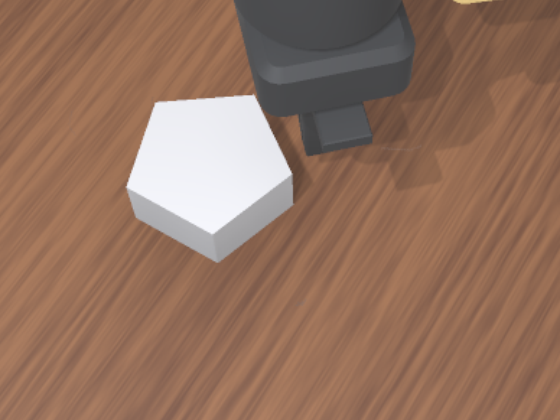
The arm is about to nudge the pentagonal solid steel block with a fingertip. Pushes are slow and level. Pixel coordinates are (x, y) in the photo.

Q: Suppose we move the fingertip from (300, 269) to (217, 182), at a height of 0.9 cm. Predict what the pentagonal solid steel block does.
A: It slides along with almost no turn.
